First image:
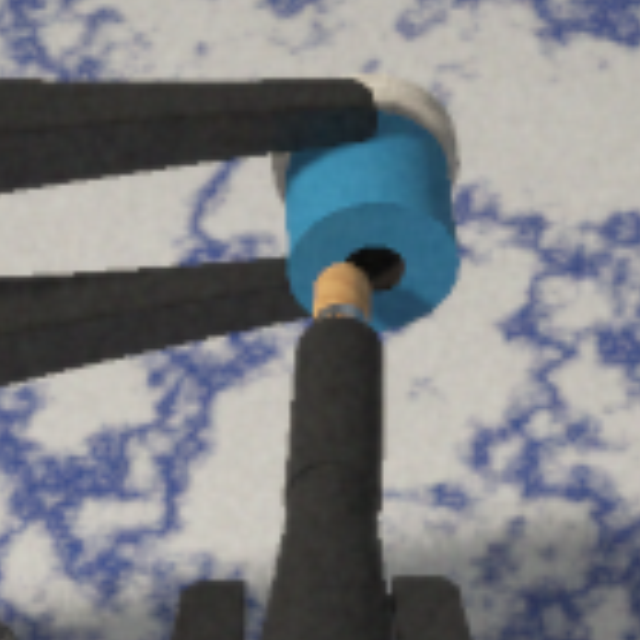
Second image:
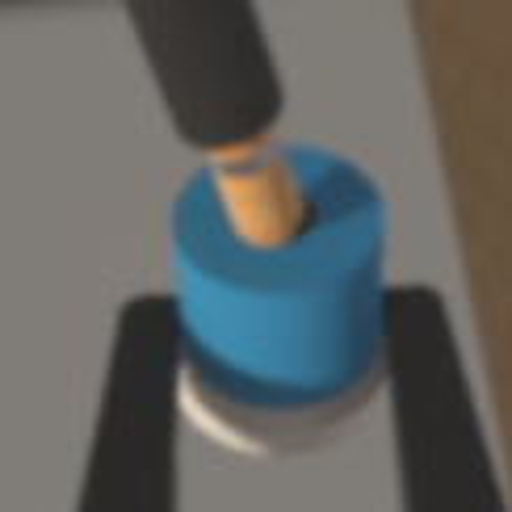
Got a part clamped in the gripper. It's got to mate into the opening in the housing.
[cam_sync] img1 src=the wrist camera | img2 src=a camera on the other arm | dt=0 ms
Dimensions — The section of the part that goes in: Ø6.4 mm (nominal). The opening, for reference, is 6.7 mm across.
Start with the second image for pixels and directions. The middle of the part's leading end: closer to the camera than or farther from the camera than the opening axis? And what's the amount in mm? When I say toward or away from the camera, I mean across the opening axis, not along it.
Closer, 4 mm
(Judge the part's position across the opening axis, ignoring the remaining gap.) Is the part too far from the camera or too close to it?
Too close to the camera, by 4 mm.
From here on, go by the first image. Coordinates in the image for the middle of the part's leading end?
[342, 281]
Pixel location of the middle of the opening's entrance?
[373, 269]
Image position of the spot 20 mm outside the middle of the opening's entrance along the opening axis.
[383, 391]
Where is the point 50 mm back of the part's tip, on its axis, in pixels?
[330, 546]
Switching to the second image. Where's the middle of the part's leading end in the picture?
[272, 226]
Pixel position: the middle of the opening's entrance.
[277, 216]
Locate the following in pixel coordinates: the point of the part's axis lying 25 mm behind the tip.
[199, 30]
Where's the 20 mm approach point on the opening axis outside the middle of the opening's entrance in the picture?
[271, 51]
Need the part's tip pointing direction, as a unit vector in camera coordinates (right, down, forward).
[0.27, 0.60, 0.75]
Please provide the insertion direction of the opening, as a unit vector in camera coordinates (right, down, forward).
[0.06, 0.68, 0.74]
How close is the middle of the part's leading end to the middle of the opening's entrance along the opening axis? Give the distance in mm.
2 mm
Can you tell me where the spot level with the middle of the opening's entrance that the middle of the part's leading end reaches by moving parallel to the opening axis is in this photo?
[272, 244]
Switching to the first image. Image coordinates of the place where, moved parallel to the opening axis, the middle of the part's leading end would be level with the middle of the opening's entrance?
[342, 267]
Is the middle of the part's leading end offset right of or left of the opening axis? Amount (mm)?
Left, 4 mm
